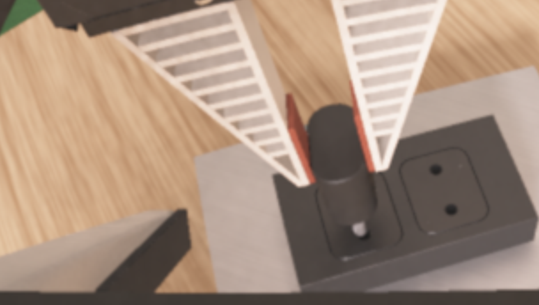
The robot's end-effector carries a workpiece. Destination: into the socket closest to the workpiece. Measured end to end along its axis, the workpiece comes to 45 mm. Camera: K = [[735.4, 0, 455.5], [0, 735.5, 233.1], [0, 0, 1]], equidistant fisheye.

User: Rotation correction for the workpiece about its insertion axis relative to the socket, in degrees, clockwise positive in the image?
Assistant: -7.6
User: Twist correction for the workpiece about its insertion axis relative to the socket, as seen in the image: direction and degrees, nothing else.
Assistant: counterclockwise 7.6°
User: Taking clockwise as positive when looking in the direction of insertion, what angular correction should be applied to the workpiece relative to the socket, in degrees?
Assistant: -7.6°
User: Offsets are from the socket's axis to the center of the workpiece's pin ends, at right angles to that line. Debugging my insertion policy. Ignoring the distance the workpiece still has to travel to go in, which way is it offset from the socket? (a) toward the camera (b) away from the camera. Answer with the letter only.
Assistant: a
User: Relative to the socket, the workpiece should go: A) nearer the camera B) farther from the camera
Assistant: B
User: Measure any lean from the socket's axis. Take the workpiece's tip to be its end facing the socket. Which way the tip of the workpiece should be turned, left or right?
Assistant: It should be turned to the left.
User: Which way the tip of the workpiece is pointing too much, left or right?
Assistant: It points too much to the right.
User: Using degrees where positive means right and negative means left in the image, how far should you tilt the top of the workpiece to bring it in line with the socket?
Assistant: 3.4°
